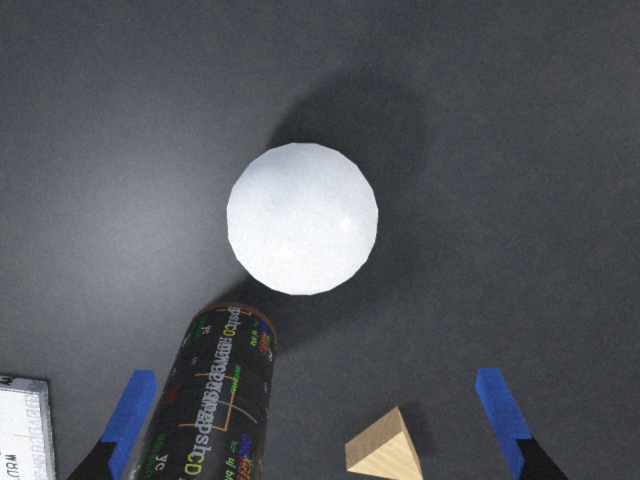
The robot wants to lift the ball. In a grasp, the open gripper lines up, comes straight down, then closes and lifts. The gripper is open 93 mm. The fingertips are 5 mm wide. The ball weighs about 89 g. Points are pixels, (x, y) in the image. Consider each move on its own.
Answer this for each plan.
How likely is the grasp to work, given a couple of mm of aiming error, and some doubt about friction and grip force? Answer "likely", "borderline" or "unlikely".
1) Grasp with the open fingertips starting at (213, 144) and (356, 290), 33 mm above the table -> likely
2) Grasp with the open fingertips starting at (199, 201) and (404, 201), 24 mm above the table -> likely
